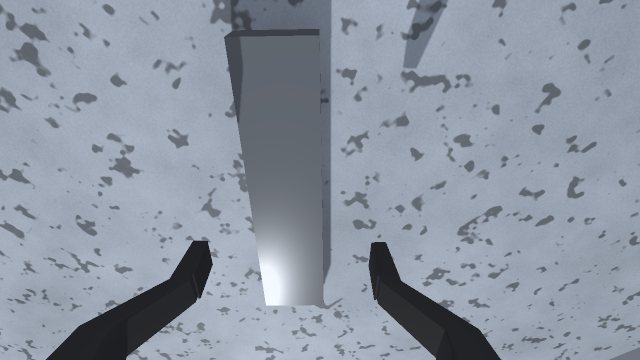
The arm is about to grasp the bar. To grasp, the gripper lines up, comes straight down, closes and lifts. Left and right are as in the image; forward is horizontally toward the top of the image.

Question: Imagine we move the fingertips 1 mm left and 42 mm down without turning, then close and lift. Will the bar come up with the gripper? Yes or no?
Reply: Yes

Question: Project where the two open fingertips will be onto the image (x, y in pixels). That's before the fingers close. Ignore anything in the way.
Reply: (232, 189) and (355, 190)

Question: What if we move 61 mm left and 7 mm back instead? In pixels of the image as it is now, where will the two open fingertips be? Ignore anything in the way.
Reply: (55, 266) and (210, 268)

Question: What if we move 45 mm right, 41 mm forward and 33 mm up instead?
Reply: (339, 223) and (604, 225)
